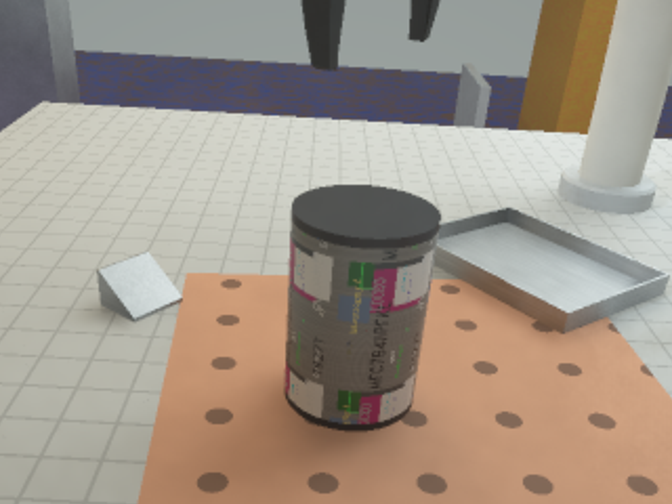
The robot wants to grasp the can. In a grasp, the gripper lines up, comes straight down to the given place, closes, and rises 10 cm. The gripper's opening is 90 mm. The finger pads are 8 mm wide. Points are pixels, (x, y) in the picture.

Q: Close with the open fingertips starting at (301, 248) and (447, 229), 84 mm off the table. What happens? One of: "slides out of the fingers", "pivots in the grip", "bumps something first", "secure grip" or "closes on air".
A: bumps something first
